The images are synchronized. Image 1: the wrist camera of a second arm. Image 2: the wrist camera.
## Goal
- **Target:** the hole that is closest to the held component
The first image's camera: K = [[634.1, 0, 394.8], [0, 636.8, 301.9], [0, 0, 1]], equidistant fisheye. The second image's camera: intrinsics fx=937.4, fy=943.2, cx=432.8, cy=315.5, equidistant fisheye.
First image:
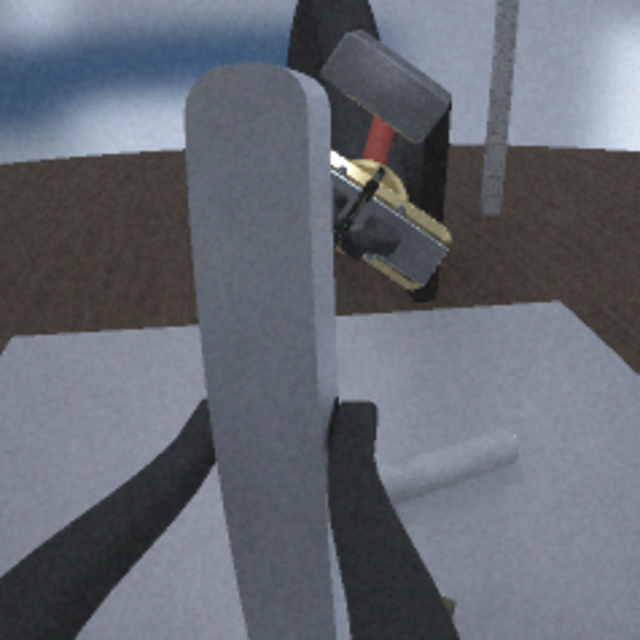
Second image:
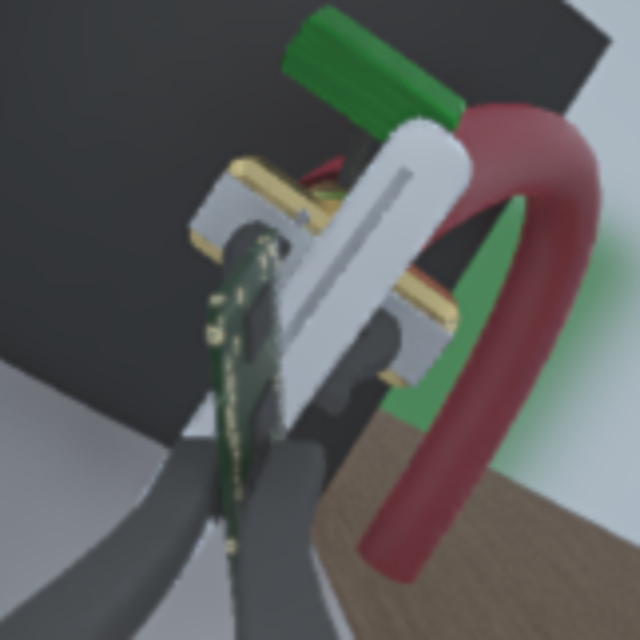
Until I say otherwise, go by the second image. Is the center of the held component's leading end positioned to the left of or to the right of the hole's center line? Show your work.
Leading end at [278, 390], hole at [335, 269]
Gap along the axis ≈ 62.0 mm
Pushed straight in, it lands at [319, 300]
Its miss has a component of 16.9 px left
Scale that way ≈ 4.62 px/mm
Offset = 16.9 / 4.62 = 3.7 mm
Answer: Left
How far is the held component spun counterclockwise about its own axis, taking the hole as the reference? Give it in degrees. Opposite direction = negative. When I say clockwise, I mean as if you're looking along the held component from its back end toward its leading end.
+35
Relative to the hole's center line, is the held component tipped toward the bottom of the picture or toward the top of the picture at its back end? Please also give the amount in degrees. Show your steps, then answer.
Leading end at [278, 390]
30 mm back along its center line: [232, 494]
If it were straight, that would be at [245, 467]
The difference has a component of 28.3 px toward the bottom of the picture
At about 7.46 px/mm, that's 28.3 / 7.46 = 3.8 mm
Its back end leans asin(3.8 / 30) = 7° that way, so its leading end points toward the top of the picture
Answer: Down, 7°
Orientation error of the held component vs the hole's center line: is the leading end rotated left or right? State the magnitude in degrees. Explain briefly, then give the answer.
Leading end at [278, 390]
30 mm back along its center line: [232, 494]
If it were straight, that would be at [245, 467]
The difference has a component of 15.6 px left
At about 7.91 px/mm, that's 15.6 / 7.91 = 2.0 mm
Its back end leans asin(2.0 / 30) = 4° that way, so its leading end points right
Answer: Right, 4°
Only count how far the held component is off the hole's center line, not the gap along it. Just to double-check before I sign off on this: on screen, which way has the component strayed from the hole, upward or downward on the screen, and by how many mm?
Downward, 6.6 mm
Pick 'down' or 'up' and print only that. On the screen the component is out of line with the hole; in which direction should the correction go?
up
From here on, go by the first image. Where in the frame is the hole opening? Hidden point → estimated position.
[300, 265]
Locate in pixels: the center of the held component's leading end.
[332, 240]
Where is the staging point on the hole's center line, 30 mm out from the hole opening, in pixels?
[320, 236]
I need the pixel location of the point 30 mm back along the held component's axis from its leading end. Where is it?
[341, 234]
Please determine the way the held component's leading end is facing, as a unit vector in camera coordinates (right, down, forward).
[0.00, 0.16, -0.99]
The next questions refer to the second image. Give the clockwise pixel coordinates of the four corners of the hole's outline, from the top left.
[402, 165], [414, 173], [273, 369], [261, 361]
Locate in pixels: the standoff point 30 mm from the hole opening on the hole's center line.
[321, 301]
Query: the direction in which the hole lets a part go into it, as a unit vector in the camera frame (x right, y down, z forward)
[-0.02, -0.24, 0.97]
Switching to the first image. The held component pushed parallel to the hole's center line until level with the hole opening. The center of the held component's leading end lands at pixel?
[297, 302]
